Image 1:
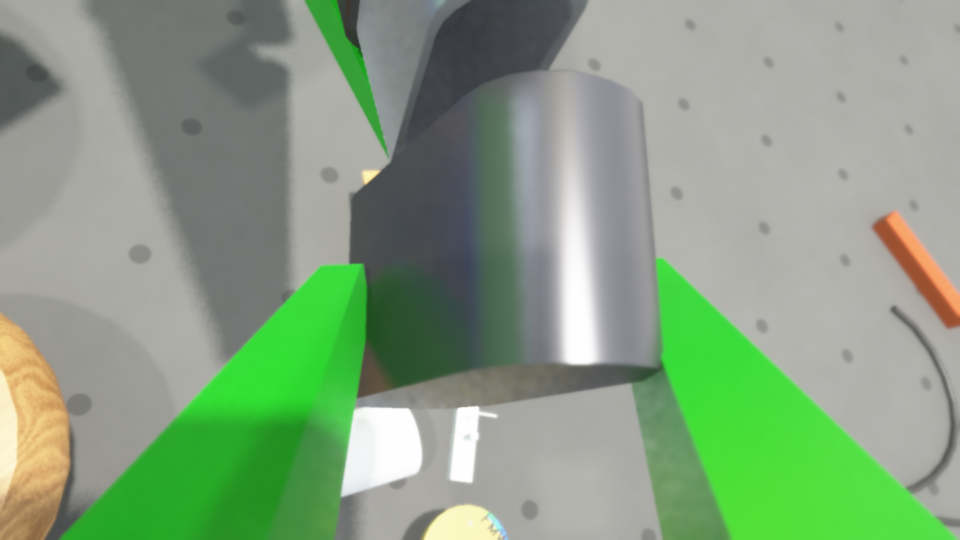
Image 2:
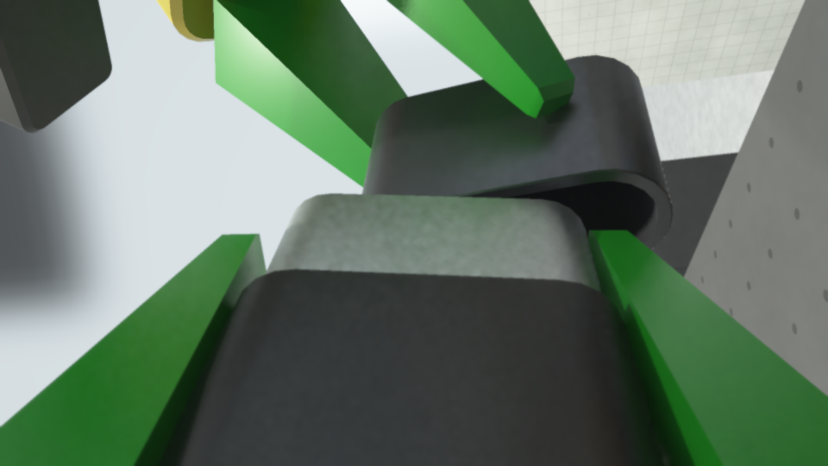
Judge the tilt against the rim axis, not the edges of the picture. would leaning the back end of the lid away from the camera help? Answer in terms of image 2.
yes

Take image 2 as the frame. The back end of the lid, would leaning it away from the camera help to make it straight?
Yes

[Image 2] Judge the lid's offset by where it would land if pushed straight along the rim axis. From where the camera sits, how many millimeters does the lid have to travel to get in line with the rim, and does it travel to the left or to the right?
12.2 mm, to the left

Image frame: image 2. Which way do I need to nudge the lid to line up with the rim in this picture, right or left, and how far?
Left, 12.2 mm

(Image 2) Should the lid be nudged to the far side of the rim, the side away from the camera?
No
